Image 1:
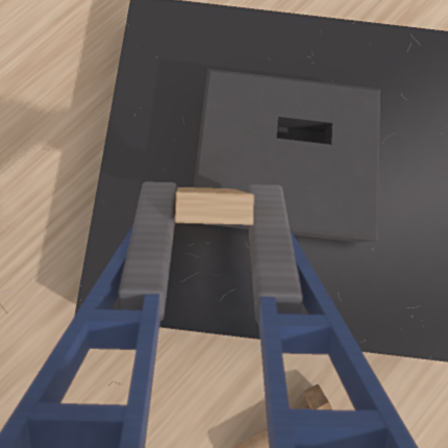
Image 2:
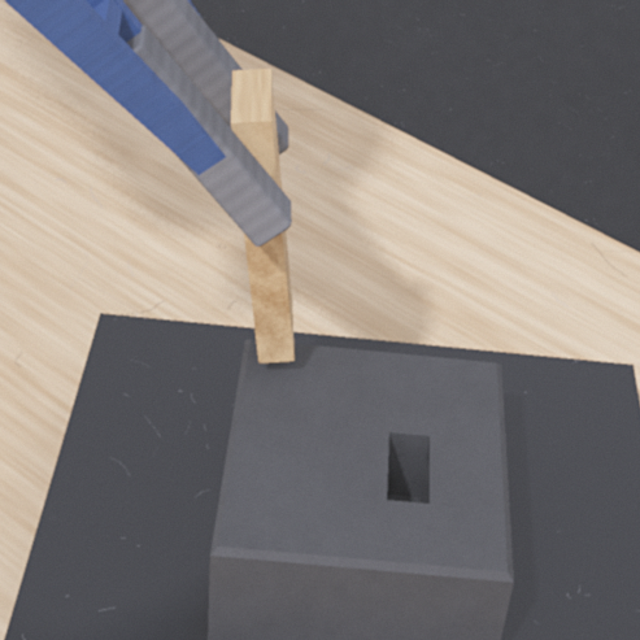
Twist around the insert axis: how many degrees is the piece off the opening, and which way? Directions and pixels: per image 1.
5°, counterclockwise
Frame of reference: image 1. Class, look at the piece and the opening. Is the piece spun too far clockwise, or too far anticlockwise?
anticlockwise
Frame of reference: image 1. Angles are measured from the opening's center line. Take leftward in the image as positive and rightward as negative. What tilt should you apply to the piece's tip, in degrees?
-2°
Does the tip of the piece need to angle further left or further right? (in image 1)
Further right
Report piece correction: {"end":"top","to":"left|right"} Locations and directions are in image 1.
{"end":"top","to":"left"}
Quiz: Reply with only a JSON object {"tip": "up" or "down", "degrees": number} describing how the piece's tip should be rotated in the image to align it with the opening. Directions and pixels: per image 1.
{"tip": "down", "degrees": 8}
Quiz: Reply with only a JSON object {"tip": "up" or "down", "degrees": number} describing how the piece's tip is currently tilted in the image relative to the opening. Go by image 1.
{"tip": "up", "degrees": 8}
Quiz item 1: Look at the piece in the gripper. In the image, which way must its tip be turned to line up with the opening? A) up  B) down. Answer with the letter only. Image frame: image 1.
B
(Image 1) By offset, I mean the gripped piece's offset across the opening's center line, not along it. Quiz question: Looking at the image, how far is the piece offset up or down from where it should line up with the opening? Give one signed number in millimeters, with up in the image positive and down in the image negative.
-24.4 mm
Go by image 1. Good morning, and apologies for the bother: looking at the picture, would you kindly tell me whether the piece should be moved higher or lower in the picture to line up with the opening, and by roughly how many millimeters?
Higher, by 24.4 mm
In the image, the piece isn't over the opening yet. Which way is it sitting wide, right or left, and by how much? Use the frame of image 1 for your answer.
Left, 35.6 mm
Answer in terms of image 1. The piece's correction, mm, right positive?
35.6 mm
